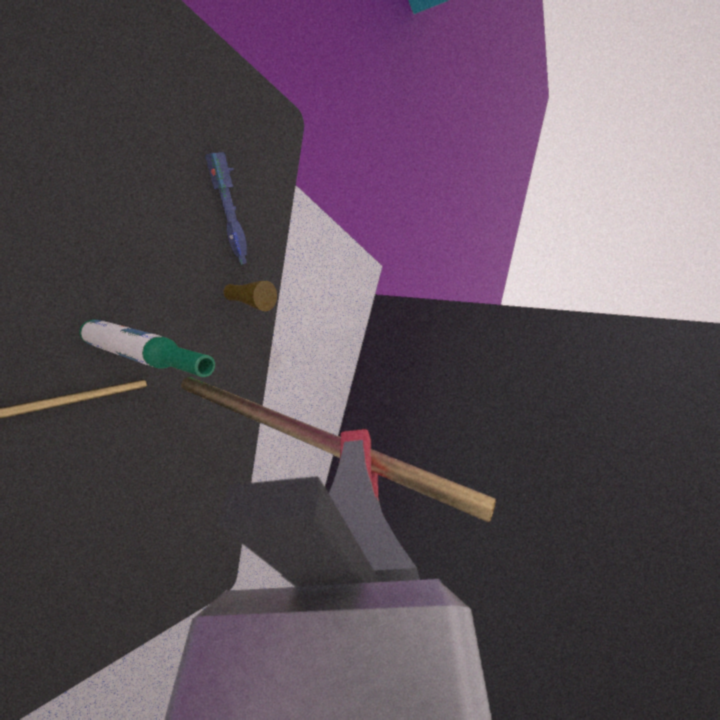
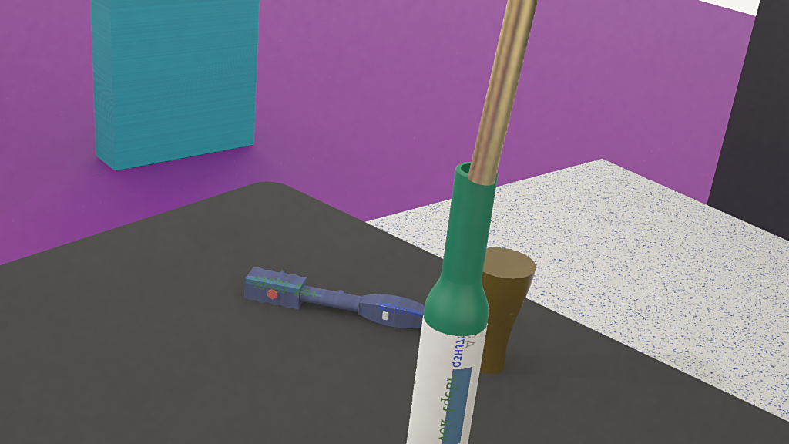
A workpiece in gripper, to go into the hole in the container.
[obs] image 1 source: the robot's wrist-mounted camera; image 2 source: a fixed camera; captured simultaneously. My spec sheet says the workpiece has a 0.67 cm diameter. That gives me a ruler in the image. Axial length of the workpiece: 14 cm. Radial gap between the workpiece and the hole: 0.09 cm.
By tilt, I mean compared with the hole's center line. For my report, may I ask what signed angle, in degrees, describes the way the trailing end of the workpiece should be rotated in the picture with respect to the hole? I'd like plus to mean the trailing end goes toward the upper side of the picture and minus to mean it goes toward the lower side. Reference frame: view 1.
+2°
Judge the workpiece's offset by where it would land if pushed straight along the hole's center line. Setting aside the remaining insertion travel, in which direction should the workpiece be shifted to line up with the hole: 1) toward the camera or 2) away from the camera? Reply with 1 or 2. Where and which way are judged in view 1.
2
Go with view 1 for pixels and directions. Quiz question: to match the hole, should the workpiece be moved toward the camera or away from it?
Away from it
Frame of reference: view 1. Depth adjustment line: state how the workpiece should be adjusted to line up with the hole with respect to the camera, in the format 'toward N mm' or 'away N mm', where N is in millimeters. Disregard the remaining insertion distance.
away 7.0 mm
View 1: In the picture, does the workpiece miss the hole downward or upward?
It misses downward in the picture.
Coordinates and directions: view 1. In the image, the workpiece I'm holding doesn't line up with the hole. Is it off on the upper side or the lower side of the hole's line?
lower
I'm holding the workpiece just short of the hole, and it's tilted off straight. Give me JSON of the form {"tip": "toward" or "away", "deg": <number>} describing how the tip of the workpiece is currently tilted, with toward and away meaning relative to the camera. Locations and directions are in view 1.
{"tip": "toward", "deg": 4}
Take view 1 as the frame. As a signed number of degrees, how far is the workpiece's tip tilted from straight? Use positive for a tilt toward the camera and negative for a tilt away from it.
+4°
